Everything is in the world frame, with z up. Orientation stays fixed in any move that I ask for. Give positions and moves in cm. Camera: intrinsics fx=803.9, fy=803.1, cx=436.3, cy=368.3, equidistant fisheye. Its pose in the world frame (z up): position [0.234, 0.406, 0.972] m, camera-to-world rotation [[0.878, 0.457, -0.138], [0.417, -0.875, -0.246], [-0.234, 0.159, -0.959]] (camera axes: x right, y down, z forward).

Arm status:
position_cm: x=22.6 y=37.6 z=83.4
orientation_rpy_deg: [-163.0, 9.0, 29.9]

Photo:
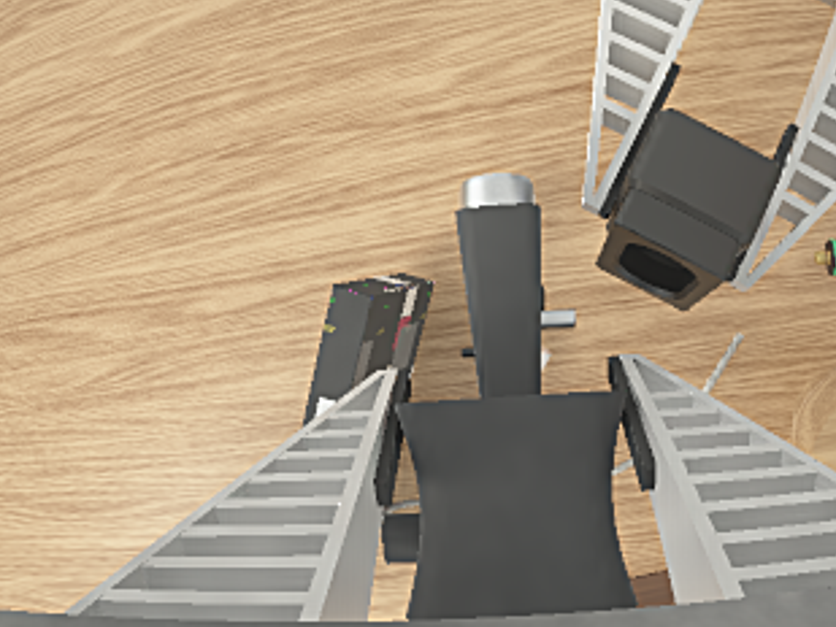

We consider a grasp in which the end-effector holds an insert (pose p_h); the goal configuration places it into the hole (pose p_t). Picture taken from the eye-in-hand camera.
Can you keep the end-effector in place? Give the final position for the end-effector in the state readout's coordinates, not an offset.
x=22.6 y=37.6 z=83.4
